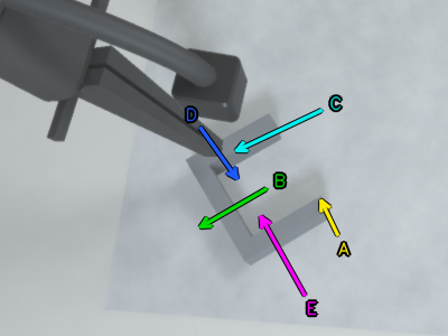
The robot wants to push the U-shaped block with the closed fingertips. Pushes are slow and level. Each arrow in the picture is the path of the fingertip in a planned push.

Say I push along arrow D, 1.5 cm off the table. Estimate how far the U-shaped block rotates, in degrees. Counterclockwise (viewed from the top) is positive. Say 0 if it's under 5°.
0
